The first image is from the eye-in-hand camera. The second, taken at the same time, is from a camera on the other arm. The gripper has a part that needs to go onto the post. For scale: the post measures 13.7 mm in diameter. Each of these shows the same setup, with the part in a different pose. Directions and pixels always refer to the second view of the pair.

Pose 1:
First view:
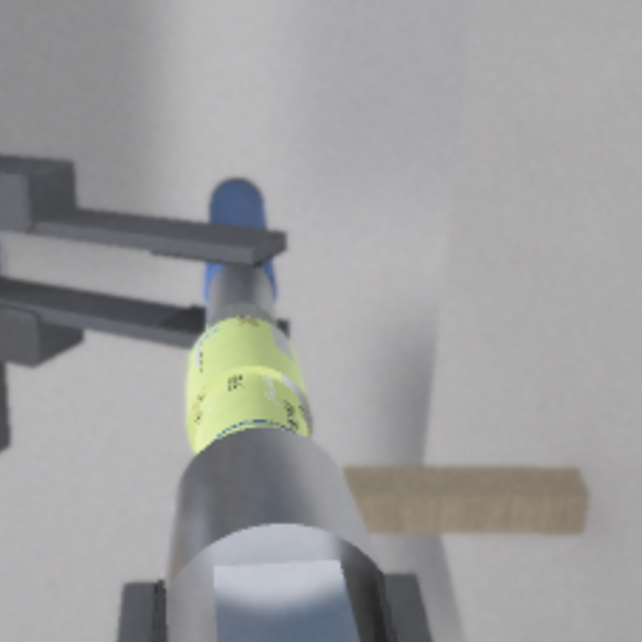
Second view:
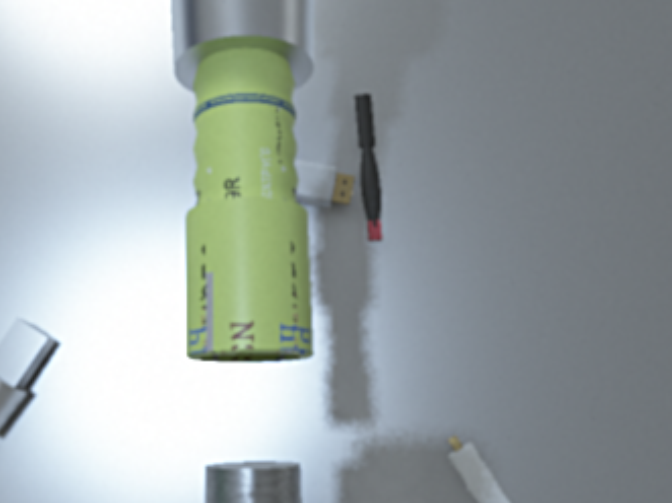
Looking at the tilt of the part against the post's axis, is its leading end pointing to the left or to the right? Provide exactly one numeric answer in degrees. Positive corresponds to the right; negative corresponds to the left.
0.0
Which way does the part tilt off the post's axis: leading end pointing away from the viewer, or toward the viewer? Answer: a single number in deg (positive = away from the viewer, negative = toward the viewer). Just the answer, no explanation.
-2.1
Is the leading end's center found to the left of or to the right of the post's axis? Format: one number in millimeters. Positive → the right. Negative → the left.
-0.1
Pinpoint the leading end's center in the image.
(249, 358)
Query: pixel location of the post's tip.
(252, 464)
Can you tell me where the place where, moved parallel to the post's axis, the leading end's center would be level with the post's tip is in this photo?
(251, 464)
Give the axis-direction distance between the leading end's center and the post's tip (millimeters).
14.8

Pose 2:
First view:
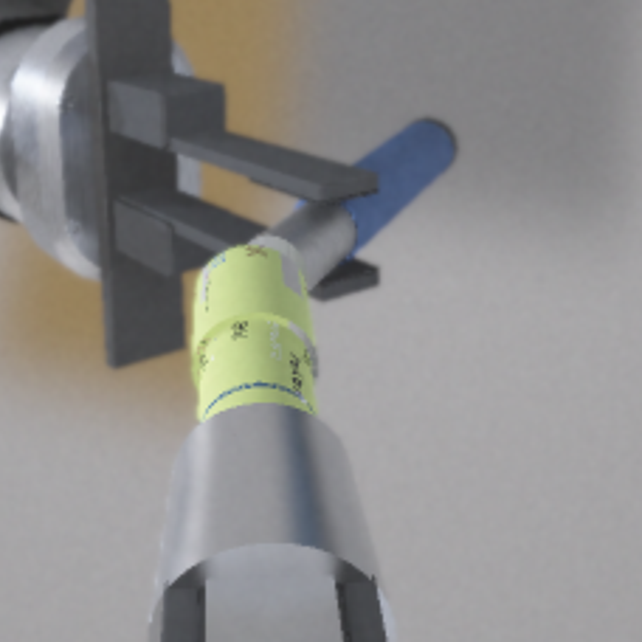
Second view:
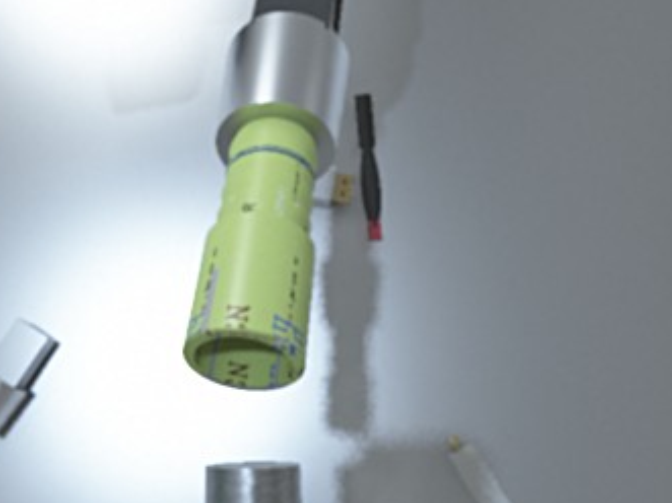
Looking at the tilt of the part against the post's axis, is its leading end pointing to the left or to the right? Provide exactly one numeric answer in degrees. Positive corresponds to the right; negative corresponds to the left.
-8.4
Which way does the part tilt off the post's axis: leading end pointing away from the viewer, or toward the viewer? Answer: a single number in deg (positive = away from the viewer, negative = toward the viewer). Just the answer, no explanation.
-26.3
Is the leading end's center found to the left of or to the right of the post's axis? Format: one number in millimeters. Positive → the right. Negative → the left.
-1.1
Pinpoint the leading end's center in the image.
(242, 363)
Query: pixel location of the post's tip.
(252, 464)
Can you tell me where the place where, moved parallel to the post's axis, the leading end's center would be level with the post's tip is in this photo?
(244, 463)
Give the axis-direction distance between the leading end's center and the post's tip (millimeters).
14.3

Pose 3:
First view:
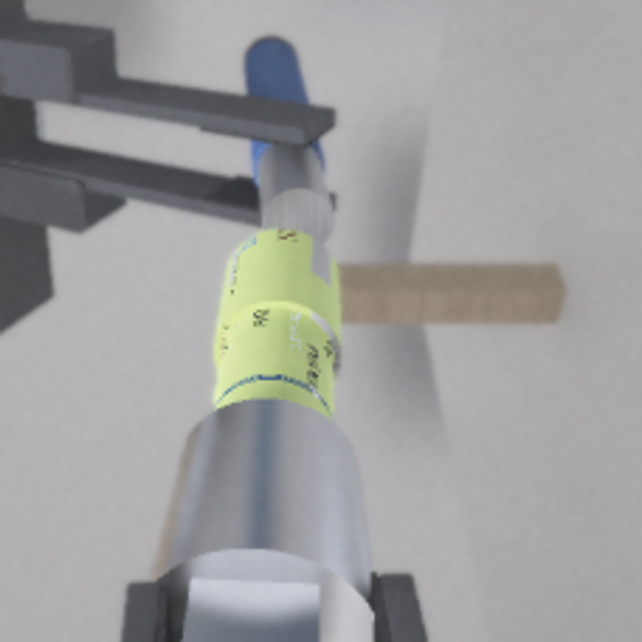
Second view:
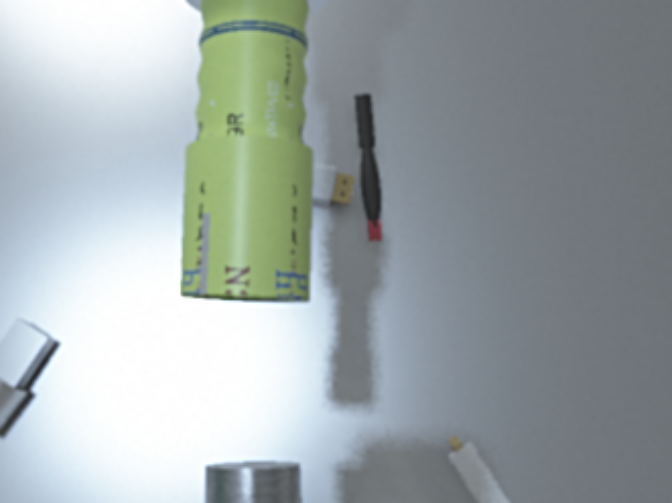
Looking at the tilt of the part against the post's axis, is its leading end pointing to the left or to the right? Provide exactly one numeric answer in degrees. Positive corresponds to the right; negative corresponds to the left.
-3.2
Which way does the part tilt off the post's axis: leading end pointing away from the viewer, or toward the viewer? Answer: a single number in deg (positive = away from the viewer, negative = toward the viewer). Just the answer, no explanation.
+5.5
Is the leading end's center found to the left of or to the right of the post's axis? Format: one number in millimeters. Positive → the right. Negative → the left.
-0.7
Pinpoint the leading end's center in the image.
(244, 300)
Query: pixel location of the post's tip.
(252, 464)
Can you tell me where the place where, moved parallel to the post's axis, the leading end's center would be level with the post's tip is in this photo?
(247, 467)
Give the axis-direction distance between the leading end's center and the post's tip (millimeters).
22.7

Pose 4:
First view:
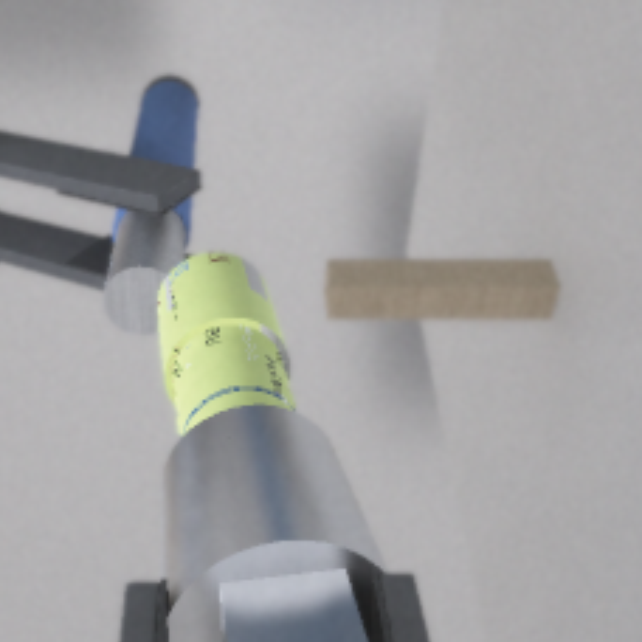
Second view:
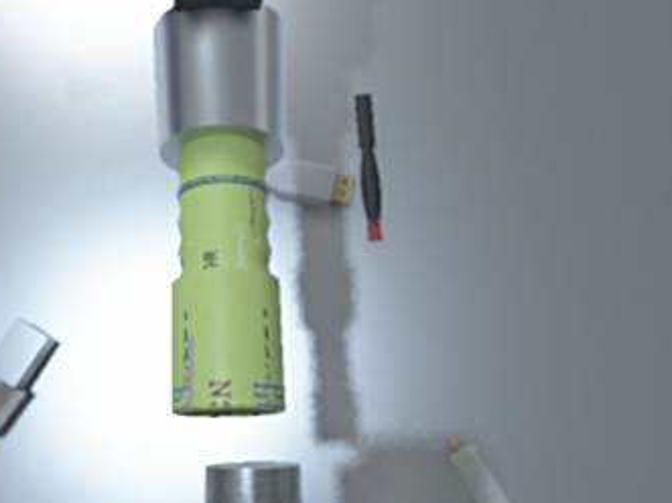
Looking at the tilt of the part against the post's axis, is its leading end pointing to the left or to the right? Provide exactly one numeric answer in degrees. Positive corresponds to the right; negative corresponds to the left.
+0.7
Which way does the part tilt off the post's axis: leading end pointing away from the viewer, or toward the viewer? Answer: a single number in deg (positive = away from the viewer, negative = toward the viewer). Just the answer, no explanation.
-6.4
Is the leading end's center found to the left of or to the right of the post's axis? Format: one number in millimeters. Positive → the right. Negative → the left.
-3.4
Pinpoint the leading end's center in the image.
(228, 413)
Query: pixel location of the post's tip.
(252, 464)
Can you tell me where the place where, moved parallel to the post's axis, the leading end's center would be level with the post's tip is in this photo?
(229, 458)
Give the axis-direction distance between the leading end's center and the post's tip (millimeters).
6.9

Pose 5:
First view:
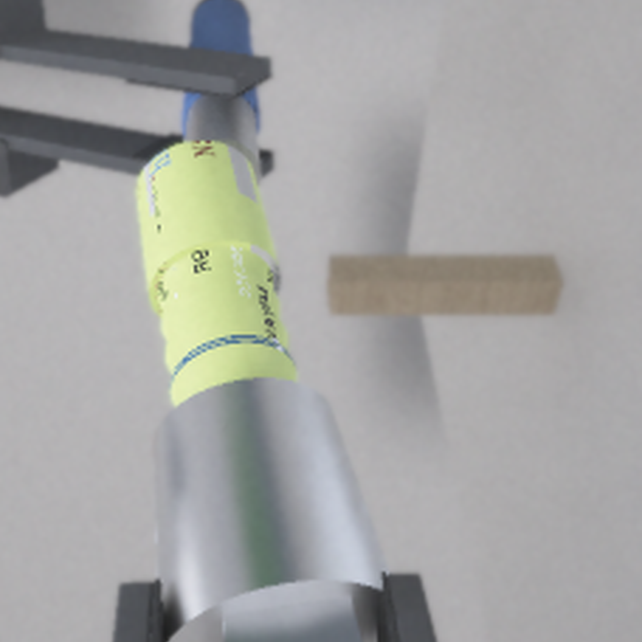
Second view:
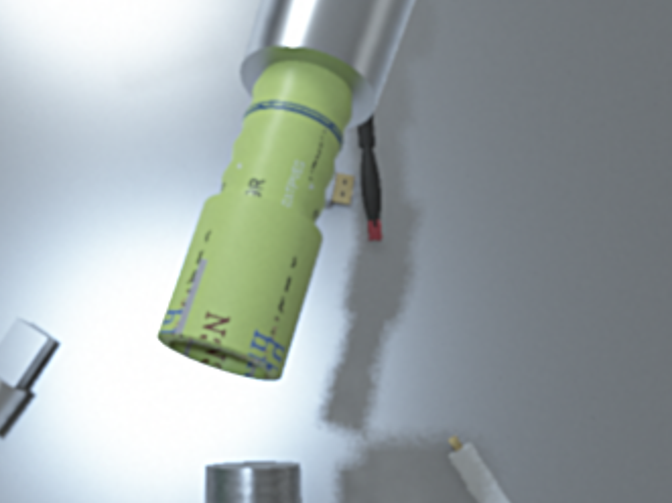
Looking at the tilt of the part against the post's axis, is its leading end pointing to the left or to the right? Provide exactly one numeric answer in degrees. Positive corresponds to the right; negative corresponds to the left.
-18.7
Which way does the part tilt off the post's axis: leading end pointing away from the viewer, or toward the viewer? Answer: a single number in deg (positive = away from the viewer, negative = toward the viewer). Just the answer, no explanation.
-8.0
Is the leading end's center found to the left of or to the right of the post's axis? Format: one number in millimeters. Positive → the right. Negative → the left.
-4.6
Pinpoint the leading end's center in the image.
(217, 359)
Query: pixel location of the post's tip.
(252, 464)
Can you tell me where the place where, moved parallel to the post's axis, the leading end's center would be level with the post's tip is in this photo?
(218, 467)
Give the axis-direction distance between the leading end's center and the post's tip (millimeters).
14.5

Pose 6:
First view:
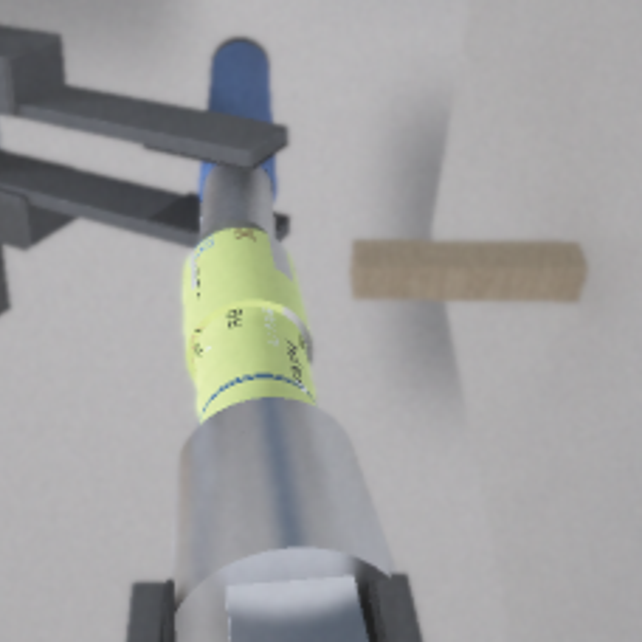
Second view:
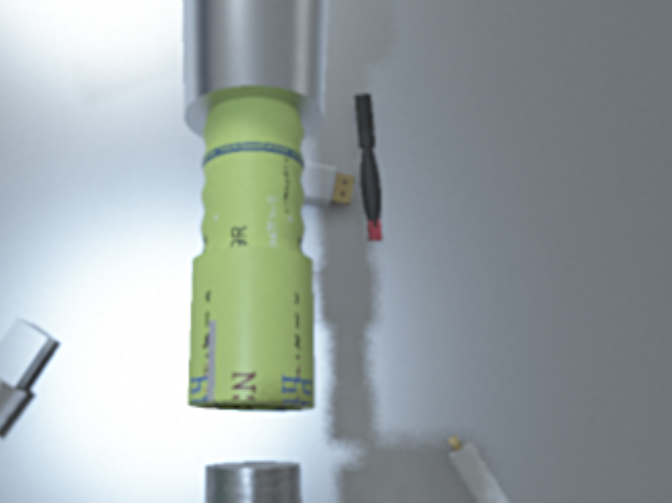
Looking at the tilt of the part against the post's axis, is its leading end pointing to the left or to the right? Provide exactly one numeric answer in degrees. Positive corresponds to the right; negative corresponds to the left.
-1.8
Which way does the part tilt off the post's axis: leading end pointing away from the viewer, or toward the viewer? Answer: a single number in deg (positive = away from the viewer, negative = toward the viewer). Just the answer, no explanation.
-4.8
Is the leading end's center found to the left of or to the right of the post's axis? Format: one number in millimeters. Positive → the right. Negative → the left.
-0.1
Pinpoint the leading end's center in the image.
(250, 407)
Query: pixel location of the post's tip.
(252, 464)
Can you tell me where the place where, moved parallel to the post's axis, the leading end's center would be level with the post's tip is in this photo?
(251, 464)
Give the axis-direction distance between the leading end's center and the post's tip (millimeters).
7.8
